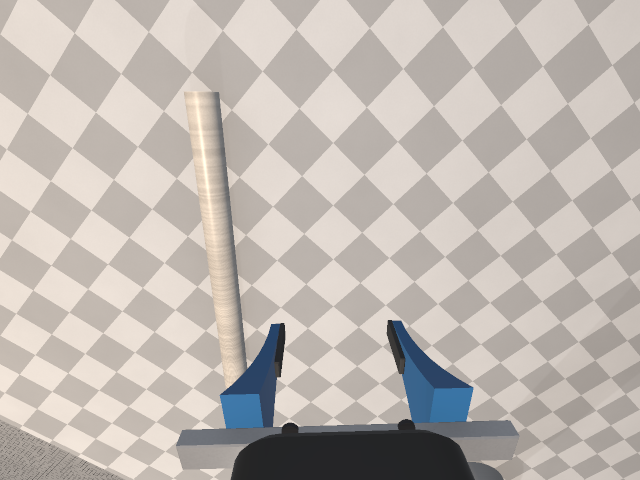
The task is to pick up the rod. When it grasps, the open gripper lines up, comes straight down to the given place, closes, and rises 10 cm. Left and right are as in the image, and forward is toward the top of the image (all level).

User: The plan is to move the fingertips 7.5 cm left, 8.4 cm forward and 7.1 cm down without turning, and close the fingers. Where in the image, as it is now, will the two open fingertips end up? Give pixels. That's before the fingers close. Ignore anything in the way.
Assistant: (157, 130) and (242, 128)

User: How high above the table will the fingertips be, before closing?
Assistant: 0.3 cm

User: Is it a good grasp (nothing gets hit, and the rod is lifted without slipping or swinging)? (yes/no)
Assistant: yes

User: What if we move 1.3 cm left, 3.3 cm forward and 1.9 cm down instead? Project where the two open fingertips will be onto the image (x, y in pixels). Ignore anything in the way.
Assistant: (259, 249) and (358, 246)

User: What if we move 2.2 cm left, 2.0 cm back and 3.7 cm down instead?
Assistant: (255, 316) and (335, 314)
